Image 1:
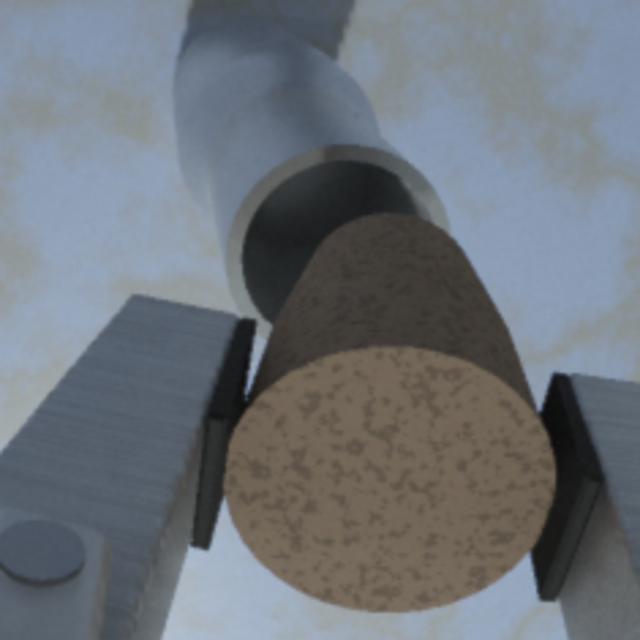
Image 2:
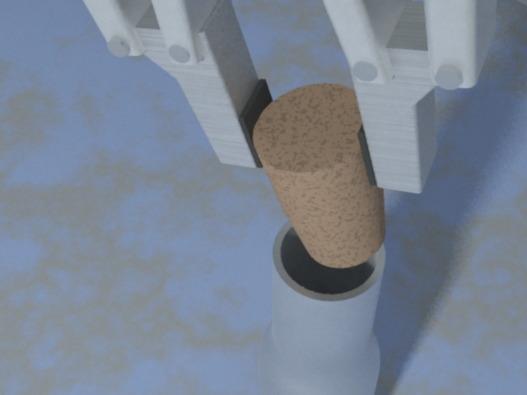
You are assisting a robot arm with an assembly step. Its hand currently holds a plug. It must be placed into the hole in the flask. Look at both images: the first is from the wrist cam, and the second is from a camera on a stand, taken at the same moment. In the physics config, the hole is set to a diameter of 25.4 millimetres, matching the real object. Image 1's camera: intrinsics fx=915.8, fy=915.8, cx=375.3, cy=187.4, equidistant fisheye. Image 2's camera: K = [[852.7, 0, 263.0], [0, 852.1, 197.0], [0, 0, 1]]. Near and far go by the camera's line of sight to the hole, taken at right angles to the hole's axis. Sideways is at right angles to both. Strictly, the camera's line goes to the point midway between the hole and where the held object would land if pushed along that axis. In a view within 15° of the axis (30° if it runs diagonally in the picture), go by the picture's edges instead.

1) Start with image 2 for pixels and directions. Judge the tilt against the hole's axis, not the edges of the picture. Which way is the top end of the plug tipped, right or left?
It's tipped left.
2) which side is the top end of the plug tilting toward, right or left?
left
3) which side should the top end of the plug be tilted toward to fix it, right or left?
right
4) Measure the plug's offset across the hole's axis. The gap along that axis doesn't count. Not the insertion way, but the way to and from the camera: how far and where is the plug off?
1.3 mm too close to the camera
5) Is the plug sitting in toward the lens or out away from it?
in
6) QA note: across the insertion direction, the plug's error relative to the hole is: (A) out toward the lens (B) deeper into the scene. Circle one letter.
A
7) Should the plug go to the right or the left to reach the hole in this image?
The left
